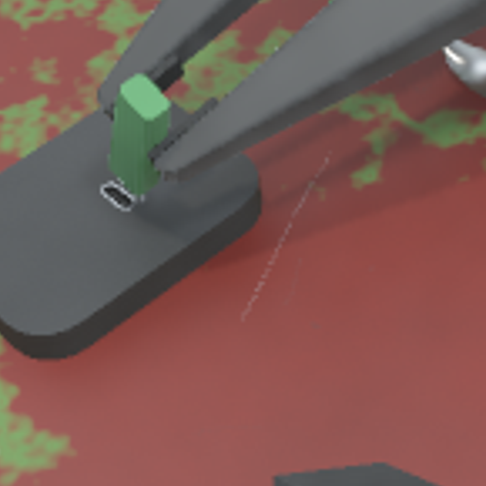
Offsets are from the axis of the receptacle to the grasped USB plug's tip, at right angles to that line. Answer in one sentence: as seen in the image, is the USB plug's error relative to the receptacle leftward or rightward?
Its error is rightward.
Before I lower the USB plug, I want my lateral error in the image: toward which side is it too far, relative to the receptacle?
The right.
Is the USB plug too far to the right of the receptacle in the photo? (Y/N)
Y
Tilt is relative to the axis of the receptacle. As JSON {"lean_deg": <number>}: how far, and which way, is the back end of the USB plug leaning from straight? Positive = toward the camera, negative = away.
{"lean_deg": 19}
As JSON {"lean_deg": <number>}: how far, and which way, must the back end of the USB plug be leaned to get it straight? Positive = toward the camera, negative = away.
{"lean_deg": -19}
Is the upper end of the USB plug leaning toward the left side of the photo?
No
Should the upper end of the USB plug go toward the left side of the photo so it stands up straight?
Yes
